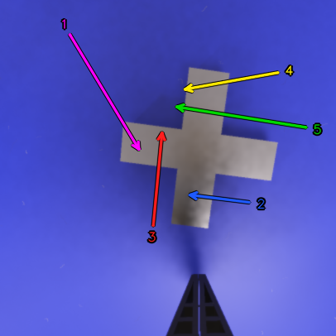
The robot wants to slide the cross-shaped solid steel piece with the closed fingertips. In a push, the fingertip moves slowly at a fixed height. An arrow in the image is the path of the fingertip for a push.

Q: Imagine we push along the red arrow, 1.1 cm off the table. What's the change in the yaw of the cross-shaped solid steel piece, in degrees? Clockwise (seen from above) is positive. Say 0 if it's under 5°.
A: 29
